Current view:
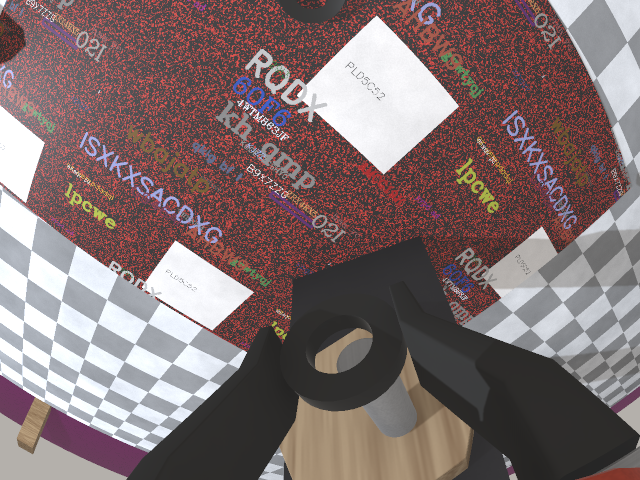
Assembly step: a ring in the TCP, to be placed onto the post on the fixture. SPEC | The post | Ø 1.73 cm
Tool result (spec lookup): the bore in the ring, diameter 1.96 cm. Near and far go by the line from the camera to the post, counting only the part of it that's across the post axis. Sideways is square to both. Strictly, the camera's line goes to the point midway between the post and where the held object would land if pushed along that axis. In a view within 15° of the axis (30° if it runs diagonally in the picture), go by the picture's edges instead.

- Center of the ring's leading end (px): (346, 355)
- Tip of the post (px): (360, 357)
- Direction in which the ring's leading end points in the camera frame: [0.38, 0.74, 0.55]
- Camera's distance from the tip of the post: 11.4 cm
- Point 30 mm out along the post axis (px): (324, 295)
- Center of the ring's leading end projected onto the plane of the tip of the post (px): (356, 371)
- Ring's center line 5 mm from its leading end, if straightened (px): (340, 345)
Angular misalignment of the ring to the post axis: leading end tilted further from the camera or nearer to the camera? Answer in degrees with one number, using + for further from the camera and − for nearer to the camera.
2
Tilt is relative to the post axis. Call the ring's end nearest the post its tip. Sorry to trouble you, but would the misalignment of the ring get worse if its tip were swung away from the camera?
Yes
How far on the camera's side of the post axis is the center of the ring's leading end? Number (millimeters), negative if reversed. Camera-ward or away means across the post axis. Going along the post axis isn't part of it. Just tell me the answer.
4.0
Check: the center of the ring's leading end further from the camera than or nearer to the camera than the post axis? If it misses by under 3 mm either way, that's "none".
Nearer
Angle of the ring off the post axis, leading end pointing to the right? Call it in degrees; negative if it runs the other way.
0
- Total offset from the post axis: 5.2 mm
